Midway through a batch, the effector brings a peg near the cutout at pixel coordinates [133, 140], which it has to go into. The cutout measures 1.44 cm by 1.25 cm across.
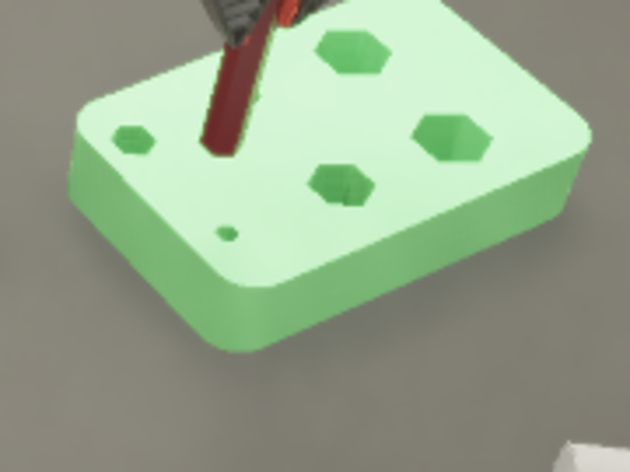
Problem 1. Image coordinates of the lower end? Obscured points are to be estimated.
[219, 146]
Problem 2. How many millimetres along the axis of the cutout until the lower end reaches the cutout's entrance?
27 mm
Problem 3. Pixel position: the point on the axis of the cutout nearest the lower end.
[146, 70]
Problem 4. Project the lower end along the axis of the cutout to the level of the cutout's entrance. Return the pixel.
[203, 216]
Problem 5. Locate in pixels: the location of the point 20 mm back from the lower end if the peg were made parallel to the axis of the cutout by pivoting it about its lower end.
[232, 92]
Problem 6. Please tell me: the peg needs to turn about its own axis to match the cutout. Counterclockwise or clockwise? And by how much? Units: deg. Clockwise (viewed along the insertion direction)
Hard to tell from this view: somewhere between 14° clockwise and 15° counterclockwise. A closer look or another angle would help.
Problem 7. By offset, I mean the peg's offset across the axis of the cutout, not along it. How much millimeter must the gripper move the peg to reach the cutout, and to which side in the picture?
24 mm to the left
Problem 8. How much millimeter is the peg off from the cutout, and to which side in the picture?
24 mm to the right
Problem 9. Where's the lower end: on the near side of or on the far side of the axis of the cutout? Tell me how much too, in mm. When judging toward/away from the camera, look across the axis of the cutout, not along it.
27 mm to the near side
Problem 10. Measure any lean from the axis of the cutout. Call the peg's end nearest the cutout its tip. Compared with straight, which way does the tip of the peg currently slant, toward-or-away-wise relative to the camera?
Toward the camera
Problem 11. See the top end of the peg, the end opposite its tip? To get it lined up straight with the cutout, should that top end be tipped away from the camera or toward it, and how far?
Toward the camera, 5 degrees.
